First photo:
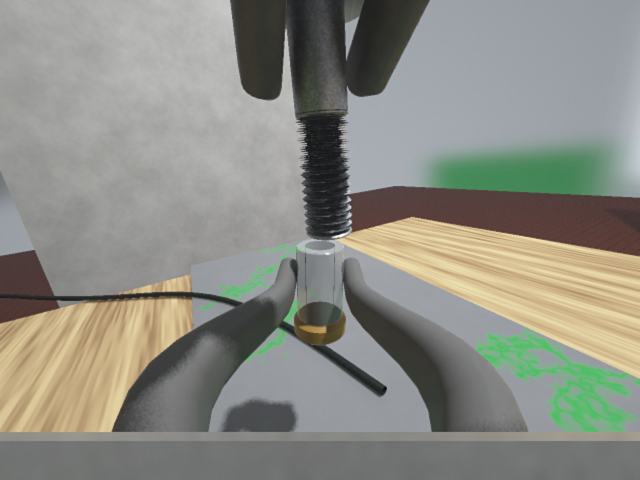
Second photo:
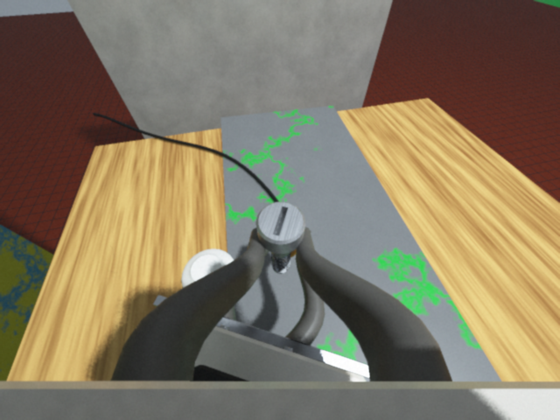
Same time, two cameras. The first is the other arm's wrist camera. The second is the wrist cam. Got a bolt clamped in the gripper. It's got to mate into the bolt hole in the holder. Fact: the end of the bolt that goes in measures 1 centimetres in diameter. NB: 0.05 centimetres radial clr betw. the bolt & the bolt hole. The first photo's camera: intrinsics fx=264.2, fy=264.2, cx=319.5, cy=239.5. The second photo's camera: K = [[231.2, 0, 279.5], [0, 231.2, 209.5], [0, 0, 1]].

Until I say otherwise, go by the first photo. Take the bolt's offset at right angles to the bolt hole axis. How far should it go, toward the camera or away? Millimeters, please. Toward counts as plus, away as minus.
-37 mm

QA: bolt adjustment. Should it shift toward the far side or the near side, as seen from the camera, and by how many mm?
Far side, 37 mm

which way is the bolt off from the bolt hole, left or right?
right

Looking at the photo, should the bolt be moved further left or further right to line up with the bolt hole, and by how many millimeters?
Further left, 2 mm

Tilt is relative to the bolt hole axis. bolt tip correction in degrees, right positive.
-4

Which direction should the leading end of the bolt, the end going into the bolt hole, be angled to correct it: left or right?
left

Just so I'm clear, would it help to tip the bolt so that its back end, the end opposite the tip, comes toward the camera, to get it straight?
No

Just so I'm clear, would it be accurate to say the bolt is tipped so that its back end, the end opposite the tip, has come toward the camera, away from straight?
Yes
